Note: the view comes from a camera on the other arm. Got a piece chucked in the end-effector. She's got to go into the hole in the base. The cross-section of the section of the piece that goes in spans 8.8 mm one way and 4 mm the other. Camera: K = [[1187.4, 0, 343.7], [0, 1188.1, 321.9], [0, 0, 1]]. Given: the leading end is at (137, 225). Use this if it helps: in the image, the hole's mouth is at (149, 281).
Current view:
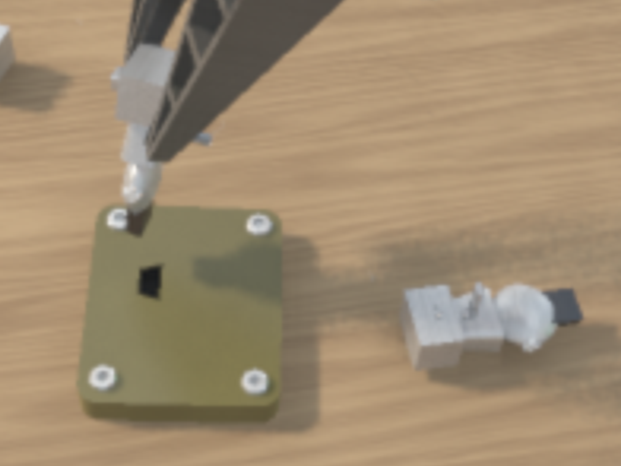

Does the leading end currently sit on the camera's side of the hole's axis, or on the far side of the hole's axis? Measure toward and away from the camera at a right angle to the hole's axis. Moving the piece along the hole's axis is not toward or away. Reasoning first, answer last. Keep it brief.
Leading end at (137, 225), hole at (149, 281)
Gap along the axis ≈ 12.0 mm
Pushed straight in, it lands at (140, 258)
Its miss has a component of 23.9 px away from the camera
Scale that way ≈ 3.56 px/mm
Offset = 23.9 / 3.56 = 6.7 mm
Final answer: Far side
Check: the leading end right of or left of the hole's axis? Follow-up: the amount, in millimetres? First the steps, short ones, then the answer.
Leading end at (137, 225), hole at (149, 281)
Gap along the axis ≈ 12.0 mm
Pushed straight in, it lands at (140, 258)
Its miss has a component of 7.4 px left
Scale that way ≈ 4.47 px/mm
Offset = 7.4 / 4.47 = 1.7 mm
Final answer: 1.7 mm left
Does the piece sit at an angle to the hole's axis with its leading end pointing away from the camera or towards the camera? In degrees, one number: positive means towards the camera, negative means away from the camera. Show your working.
If it were straight, the piece would be seen about 38° from end-on
It's seen about 54° from end-on
Its tail end leans 54 - 38 = 16° away from the camera, so its leading end points towards the camera
Final answer: 16
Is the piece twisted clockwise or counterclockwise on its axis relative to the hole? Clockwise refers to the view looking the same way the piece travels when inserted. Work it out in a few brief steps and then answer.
Across its leading end, its midline runs from (128, 223) to (146, 228)
Matched to the hole, that would run from (128, 224) to (146, 226)
So it's rolled about 12° clockwise
Final answer: Clockwise
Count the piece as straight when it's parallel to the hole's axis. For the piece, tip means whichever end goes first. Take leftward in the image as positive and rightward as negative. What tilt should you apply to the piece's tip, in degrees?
-9°
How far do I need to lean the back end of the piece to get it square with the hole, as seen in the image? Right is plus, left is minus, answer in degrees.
-9°
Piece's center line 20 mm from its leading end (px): (146, 148)
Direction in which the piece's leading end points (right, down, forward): [-0.20, 0.75, 0.63]
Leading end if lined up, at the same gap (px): (147, 249)
